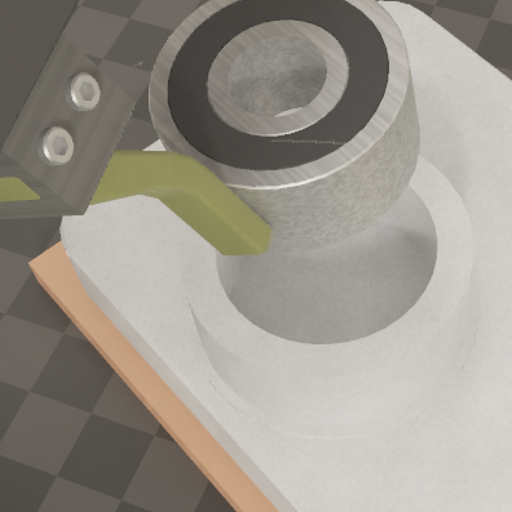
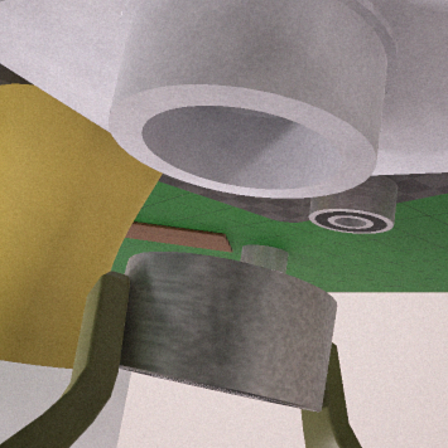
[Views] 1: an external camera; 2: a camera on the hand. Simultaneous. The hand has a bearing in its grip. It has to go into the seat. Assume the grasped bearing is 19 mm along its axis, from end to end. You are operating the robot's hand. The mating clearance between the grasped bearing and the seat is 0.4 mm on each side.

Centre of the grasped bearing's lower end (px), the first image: (299, 145)
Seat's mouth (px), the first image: (326, 246)
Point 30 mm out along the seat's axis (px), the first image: (313, 148)
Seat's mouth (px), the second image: (240, 154)
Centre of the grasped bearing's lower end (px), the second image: (231, 287)
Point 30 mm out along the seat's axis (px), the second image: (217, 295)
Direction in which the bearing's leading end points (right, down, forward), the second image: [0.21, -0.94, 0.28]
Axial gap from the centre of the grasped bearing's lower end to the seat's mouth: 28.2 mm
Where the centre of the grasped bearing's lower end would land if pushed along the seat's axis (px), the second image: (253, 152)
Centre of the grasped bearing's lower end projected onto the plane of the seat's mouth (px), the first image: (312, 237)

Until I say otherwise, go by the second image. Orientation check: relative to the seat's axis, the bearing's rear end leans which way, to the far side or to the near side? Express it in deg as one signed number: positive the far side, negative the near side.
-5

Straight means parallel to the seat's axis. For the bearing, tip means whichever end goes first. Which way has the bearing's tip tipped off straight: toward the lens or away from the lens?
Away from the lens, by 5°.

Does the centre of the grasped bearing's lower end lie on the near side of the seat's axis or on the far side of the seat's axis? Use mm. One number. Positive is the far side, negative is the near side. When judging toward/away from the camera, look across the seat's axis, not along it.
-2.2

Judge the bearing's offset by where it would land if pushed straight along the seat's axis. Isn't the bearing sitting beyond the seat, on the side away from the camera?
No

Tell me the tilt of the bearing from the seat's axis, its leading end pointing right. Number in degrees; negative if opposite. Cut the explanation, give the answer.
3

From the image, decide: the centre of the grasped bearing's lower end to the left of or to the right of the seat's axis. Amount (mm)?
Right, 2.5 mm

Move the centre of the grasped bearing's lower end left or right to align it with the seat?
Left

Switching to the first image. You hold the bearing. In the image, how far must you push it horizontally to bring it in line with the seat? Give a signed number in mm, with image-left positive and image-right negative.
-2.3 mm

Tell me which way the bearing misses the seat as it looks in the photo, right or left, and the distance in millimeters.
Left, 2.3 millimeters
